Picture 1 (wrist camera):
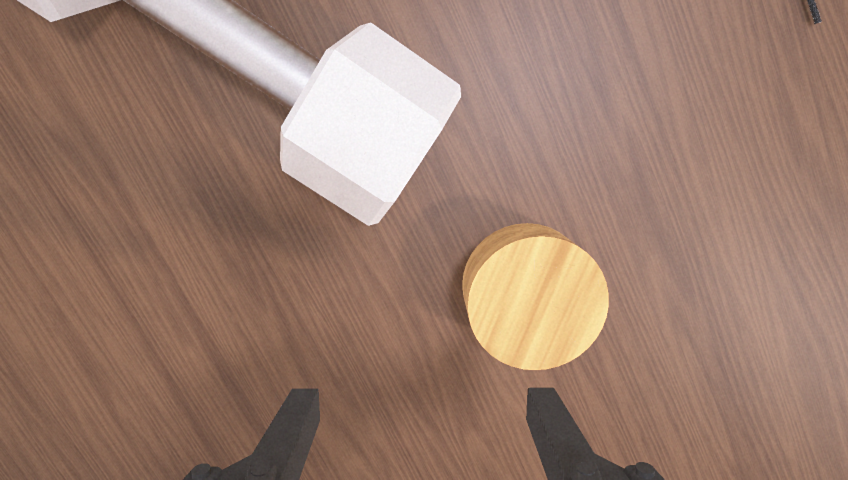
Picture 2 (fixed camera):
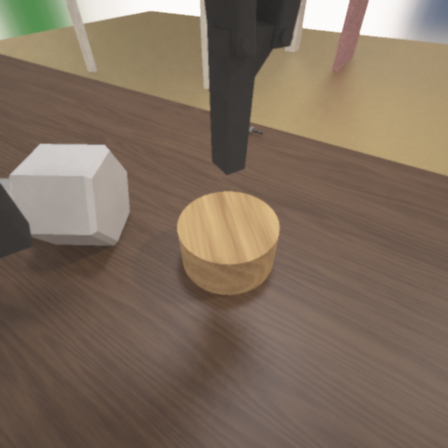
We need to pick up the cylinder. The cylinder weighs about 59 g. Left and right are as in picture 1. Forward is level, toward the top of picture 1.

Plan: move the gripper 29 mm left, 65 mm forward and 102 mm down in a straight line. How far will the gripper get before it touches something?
About 67 mm
